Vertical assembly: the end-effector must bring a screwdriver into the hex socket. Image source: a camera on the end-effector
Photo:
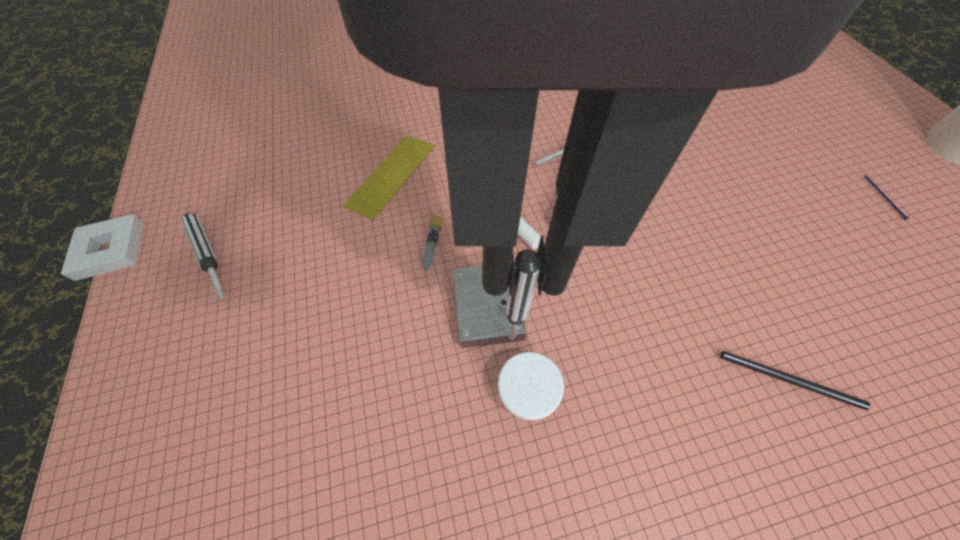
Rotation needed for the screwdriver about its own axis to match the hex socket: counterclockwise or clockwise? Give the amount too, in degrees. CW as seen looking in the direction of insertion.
Can't tell exactly from this view: somewhere between 28° clockwise and 11° counterclockwise. A closer look or another angle would help.
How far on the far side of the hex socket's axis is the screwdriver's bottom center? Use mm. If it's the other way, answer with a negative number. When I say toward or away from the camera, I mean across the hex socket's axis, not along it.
-27.4
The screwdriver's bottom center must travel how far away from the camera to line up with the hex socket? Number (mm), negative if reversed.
27.4
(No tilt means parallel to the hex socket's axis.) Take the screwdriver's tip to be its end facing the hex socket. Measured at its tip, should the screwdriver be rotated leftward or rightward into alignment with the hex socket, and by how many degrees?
Rightward, 3°
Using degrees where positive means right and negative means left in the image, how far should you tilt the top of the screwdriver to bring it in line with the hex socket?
-3°
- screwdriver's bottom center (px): (512, 337)
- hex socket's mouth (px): (503, 302)
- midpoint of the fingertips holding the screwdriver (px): (523, 276)
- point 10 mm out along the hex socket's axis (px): (503, 296)
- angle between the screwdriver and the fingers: 0°
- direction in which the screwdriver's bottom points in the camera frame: [0.00, 0.49, 0.87]
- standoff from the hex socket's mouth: 0.2 mm
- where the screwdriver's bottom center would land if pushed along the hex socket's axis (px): (512, 337)
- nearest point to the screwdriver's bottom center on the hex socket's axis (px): (503, 302)
